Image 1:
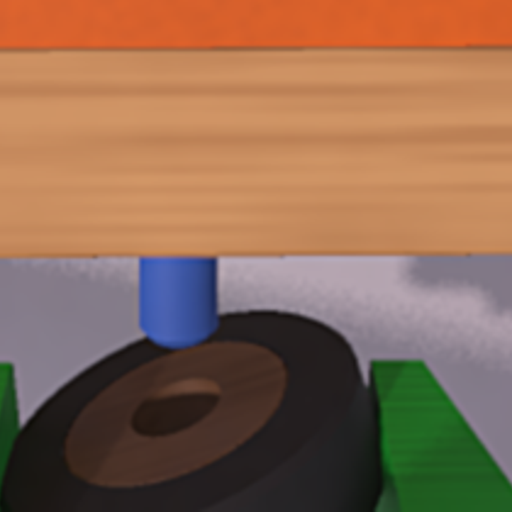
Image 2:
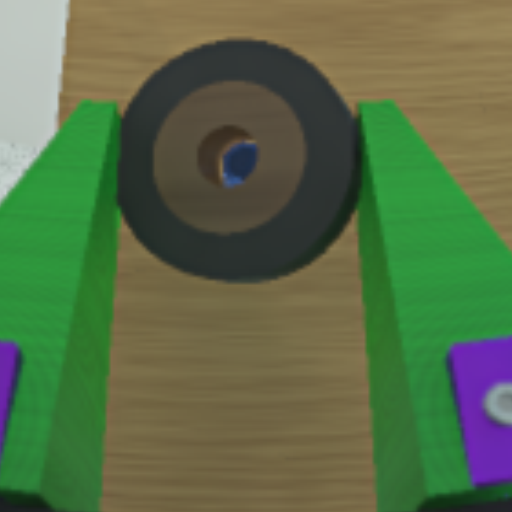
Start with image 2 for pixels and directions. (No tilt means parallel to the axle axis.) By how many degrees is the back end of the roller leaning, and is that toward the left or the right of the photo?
17°, toward the left.
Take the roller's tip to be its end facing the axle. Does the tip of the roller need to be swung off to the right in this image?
No.
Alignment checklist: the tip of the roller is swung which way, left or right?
right
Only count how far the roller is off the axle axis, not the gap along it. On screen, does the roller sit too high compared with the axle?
No
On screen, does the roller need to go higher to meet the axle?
Yes
